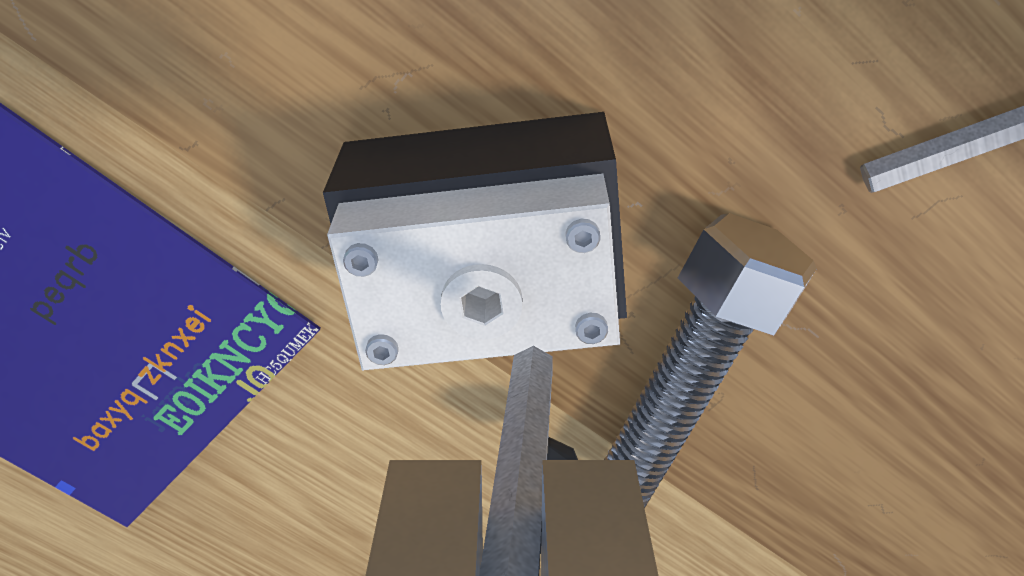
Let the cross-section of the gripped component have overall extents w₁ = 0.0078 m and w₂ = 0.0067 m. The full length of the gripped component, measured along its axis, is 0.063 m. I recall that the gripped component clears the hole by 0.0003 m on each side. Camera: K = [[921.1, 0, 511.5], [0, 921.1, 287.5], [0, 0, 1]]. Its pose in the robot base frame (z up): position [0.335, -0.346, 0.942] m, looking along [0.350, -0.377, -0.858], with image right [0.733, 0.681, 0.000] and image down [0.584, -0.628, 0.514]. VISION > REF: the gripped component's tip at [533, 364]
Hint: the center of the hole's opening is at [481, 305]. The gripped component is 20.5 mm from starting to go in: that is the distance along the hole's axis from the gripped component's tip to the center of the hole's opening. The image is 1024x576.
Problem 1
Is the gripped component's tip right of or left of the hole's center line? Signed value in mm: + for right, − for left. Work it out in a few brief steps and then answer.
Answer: Tip at [533, 364], hole at [481, 305]
Gap along the axis ≈ 20.5 mm
Pushed straight in, it lands at [531, 302]
Its miss has a component of 49.7 px right
Scale that way ≈ 5.15 px/mm
Offset = 49.7 / 5.15 = 9.7 mm
So: +9.7
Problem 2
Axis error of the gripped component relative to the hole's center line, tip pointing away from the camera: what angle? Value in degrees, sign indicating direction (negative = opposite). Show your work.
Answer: If it were straight, the gripped component would be seen about 36° from end-on
It's seen about 26° from end-on
Its back end leans 36 - 26 = 10° toward the camera, so its tip points away from the camera
So: +10
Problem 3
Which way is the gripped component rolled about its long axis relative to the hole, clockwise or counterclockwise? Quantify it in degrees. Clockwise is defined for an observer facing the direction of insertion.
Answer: Clockwise, 7°
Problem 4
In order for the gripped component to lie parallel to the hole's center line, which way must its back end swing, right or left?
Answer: Right
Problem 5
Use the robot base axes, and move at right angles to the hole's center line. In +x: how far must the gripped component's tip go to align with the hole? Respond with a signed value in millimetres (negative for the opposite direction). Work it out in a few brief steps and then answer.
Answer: Move right ≈ -9.6 mm, along [0.74, 0.67, 0.00]
Move away from the camera ≈ 0.8 mm, along [0.67, -0.74, 0.00]
x: -9.6 × 0.74 + 0.8 × 0.67 = -6.6 mm
So: -6.6
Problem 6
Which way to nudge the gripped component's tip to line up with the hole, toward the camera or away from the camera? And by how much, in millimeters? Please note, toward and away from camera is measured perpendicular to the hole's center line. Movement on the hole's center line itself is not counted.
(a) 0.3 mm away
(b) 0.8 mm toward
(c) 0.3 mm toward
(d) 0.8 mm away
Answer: d
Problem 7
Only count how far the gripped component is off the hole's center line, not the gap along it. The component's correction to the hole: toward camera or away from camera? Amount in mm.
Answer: Away from camera, 0.8 mm.
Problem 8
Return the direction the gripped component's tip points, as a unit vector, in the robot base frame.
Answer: [0.17, -0.08, -0.98]
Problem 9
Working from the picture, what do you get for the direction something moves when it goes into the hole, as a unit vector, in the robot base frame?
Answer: [0.00, 0.00, -1.00]
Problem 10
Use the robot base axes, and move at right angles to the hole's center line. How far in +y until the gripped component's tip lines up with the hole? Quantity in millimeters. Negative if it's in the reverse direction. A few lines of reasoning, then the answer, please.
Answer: Move right ≈ -9.6 mm, along [0.74, 0.67, 0.00]
Move away from the camera ≈ 0.8 mm, along [0.67, -0.74, 0.00]
y: -9.6 × 0.67 + 0.8 × -0.74 = -7.0 mm
So: -7.0
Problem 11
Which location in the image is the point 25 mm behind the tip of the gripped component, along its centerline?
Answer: [525, 437]
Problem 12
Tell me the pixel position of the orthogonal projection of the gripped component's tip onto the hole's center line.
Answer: [478, 368]
